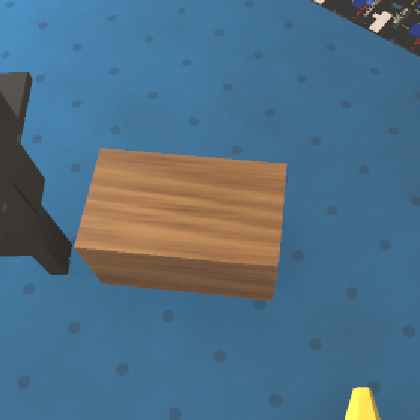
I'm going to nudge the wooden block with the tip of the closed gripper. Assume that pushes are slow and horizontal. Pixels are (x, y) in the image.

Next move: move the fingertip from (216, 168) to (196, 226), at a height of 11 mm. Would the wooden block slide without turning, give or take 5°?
Yes.
